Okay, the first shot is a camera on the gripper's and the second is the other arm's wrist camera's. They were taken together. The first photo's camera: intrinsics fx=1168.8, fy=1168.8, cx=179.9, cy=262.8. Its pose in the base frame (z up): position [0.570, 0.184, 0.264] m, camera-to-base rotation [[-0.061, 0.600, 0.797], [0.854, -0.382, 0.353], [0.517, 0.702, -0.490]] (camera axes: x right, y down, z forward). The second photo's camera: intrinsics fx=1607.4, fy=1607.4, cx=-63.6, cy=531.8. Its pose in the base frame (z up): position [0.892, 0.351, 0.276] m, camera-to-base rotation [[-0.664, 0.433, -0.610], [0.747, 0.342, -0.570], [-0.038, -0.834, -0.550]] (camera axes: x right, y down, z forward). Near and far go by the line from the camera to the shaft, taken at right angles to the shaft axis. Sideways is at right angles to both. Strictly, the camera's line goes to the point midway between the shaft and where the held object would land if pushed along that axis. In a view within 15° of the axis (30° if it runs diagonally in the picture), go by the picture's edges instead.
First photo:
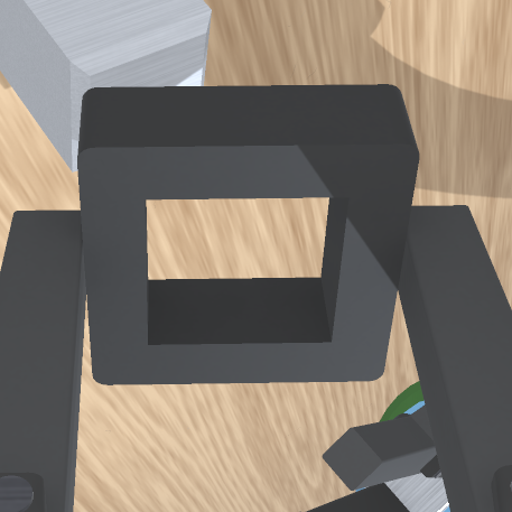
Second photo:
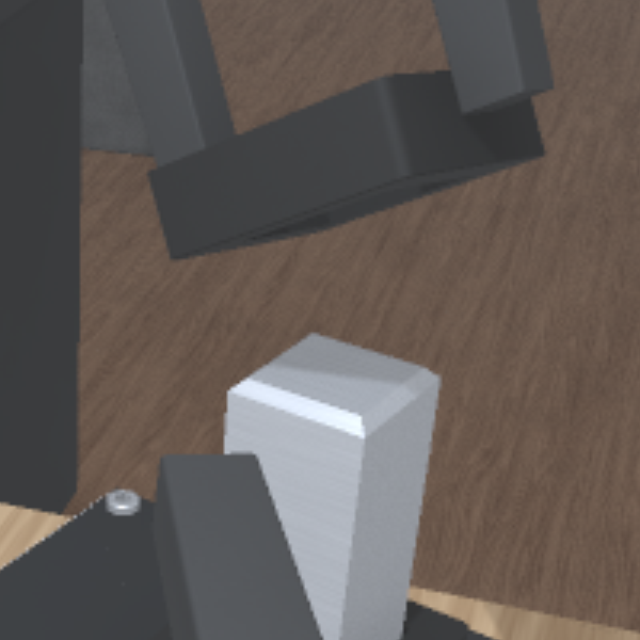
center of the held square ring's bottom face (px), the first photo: [237, 210]
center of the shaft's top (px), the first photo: [146, 102]
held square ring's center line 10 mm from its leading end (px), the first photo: [241, 259]
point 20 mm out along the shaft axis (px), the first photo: [218, 193]
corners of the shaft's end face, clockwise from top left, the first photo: [89, 76], [206, 33], [196, 124], [90, 167]
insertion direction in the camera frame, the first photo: [-0.52, -0.70, 0.49]
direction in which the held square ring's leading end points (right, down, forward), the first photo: [-0.02, -0.66, 0.75]
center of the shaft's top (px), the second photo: [335, 372]
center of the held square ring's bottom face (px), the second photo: [357, 208]
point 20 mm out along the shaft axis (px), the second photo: [349, 249]
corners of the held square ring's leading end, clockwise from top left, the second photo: [165, 263], [410, 177], [551, 154], [315, 233]
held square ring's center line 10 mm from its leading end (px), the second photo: [339, 140]
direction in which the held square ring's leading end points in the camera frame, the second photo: [0.27, 0.96, 0.05]
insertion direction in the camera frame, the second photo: [0.04, 0.83, 0.55]
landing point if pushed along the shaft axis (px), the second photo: [339, 366]
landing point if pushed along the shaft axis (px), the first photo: [143, 92]

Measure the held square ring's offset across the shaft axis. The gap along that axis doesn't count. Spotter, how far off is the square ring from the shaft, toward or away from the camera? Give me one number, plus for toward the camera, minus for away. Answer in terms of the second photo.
-2.2 mm

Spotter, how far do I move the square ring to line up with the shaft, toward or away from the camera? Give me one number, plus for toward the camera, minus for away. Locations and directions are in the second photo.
+2.2 mm

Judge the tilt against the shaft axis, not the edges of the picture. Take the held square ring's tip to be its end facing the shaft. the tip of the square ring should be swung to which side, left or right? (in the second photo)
left

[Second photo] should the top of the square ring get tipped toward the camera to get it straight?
yes

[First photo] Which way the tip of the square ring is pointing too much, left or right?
It points too much to the right.

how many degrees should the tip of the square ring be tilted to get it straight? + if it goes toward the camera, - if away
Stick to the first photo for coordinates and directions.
+26°

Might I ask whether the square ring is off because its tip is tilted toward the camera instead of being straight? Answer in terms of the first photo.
No
